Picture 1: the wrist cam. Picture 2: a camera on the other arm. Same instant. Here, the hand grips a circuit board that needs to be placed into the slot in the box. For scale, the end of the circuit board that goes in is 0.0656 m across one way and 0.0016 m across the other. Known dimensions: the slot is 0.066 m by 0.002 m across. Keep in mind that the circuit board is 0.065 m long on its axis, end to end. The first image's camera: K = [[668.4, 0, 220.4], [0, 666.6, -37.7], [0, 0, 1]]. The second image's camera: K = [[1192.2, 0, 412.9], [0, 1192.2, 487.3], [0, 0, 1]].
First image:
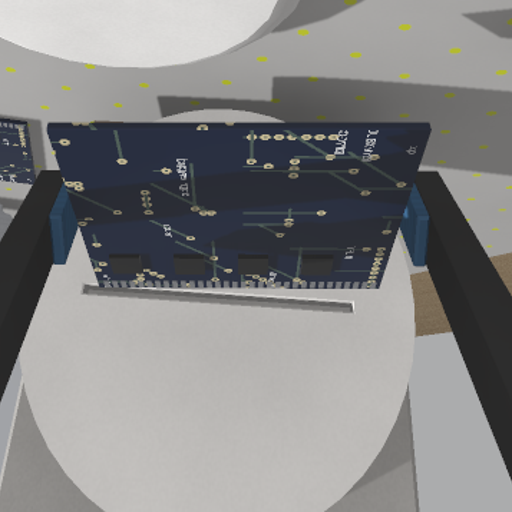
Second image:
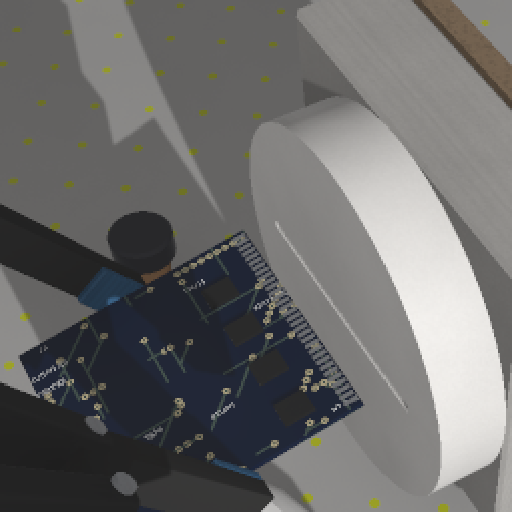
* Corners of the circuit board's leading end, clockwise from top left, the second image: (245, 232), (360, 398), (362, 401), (247, 236)
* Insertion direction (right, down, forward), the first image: [0.03, 0.61, 0.79]
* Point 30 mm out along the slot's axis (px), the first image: (210, 266)

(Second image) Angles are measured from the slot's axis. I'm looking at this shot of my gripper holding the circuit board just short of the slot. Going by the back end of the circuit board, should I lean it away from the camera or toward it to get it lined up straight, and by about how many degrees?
Toward the camera, 8°

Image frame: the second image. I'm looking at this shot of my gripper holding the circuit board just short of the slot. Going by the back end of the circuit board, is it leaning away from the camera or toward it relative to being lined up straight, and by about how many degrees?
Away from the camera, 8°

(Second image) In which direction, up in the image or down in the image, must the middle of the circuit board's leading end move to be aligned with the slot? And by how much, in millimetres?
Down, 3.4 mm

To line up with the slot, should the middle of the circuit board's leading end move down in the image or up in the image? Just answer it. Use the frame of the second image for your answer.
Down

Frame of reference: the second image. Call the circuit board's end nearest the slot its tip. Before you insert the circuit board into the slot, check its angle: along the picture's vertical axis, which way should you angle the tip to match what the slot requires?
Down

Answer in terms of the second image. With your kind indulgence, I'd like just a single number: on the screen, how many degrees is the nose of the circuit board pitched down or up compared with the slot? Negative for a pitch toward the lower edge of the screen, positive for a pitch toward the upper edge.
+6°

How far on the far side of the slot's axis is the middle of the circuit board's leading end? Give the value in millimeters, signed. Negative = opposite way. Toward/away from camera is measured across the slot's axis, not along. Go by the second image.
+4.6

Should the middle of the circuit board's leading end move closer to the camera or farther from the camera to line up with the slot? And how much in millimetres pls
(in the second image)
Closer, 4.6 mm
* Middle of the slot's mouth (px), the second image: (338, 311)
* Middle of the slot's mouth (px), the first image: (216, 297)
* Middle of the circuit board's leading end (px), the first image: (238, 285)
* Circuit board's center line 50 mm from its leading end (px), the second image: (119, 416)
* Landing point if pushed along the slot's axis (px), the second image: (328, 300)
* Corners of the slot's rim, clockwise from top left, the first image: (87, 284), (349, 302), (349, 311), (85, 293)
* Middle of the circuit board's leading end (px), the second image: (300, 312)
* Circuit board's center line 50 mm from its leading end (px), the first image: (237, 172)
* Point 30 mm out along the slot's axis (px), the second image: (225, 361)

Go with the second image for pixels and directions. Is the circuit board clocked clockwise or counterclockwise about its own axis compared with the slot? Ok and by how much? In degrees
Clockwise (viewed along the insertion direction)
Counterclockwise, 4 deg
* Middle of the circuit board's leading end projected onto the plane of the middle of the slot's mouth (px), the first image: (238, 292)
